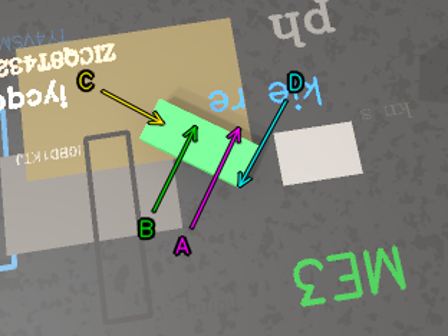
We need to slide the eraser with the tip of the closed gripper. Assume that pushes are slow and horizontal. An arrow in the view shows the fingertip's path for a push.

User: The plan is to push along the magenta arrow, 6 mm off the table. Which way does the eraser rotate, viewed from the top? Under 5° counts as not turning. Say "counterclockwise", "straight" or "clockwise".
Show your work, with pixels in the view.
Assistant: The push goes from [191, 227] to [238, 128].
In the view, it goes mostly up.
The center of mass is at [199, 143].
The push's line passes right of the center of mass.
Pushing up, right of the center of mass, turns it counterclockwise.
Answer: counterclockwise
